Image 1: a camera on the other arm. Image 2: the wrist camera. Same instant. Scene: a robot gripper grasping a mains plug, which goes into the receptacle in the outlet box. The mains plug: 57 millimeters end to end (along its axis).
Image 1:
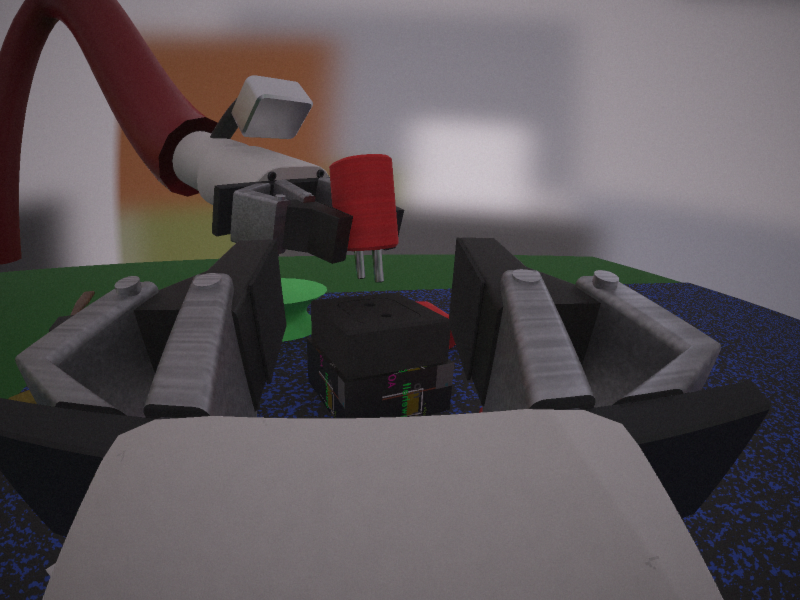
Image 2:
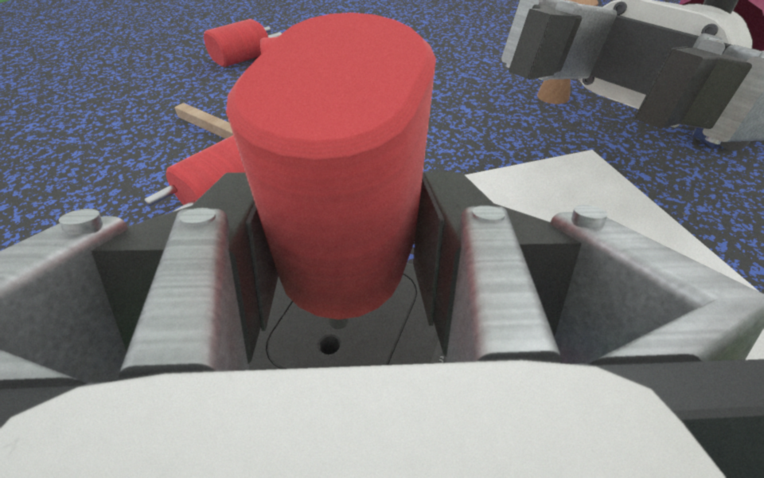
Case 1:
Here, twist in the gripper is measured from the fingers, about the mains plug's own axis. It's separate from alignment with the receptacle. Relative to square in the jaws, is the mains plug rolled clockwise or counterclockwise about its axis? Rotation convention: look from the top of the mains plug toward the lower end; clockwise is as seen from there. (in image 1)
Clockwise

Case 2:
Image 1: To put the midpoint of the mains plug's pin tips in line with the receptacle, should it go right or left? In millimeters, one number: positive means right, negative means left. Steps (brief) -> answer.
Lower end at (369, 280), receptacle at (377, 309)
Gap along the axis ≈ 14.7 mm
Pushed straight in, it lands at (369, 309)
Its miss has a component of 8.3 px left
Scale that way ≈ 2.06 px/mm
Offset = 8.3 / 2.06 = 4.0 mm
Final answer: 4.0

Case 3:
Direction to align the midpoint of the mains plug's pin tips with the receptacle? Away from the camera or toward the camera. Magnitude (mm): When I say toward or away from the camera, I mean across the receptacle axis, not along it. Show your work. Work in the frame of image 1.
Image 1: lower end at (369, 280), receptacle at (377, 309)
Image 2: lower end at (353, 287), receptacle at (345, 315)
Let g be the gap along the axis, d the offset away from image 1's camera, and s the offset to the right in image 1
s ≈ -4.0 mm
In image 1 it looks 13.9 mm out along the axis: 0.96 g + 0.28 d = 13.9
In image 2 it looks 2.8 mm across the axis (right is positive): -0.83 d - 0.56 s = 2.8
Solving: g = 14.7 mm, d = -0.7 mm
Final answer: Away, 0.7 mm

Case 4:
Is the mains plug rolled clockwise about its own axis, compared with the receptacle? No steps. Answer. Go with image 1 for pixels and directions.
No

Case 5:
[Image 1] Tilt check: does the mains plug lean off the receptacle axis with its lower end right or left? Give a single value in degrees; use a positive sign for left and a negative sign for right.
-7

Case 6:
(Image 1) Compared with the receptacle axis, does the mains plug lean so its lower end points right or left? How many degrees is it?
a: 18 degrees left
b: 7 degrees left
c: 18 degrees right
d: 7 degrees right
d

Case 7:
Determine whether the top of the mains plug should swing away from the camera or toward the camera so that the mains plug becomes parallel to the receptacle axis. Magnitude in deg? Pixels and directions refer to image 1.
Toward, 4 degrees

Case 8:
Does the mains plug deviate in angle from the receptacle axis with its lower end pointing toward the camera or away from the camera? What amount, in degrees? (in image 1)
Toward, 4 degrees

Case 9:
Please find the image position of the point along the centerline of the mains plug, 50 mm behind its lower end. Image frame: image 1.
(360, 174)

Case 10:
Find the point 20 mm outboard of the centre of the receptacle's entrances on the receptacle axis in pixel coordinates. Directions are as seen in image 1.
(378, 269)

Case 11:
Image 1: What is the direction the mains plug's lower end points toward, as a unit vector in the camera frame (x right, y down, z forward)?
[0.08, 0.98, 0.20]

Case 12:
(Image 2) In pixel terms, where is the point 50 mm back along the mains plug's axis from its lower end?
(339, 110)

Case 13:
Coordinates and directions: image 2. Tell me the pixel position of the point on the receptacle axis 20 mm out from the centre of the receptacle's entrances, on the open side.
(338, 265)

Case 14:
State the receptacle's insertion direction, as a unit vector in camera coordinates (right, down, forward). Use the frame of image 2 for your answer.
[0.02, 0.71, 0.70]

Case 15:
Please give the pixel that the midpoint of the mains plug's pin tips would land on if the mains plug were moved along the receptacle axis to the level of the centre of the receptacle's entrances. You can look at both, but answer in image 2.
(357, 323)

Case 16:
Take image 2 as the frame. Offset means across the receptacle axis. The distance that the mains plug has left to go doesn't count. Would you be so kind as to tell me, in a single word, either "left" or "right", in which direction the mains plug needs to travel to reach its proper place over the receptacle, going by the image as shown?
left

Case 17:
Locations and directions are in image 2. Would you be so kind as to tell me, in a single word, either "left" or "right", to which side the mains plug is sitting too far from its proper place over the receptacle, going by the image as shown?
right
